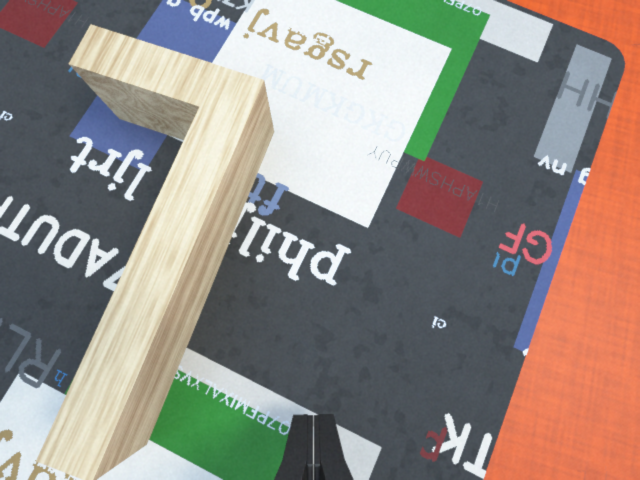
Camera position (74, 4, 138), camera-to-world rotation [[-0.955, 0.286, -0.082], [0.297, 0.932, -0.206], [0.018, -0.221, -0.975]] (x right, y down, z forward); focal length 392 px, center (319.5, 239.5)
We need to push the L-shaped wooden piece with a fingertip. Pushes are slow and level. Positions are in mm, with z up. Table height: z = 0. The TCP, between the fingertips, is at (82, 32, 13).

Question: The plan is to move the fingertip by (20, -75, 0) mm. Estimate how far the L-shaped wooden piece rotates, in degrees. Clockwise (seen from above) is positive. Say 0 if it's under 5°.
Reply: 0
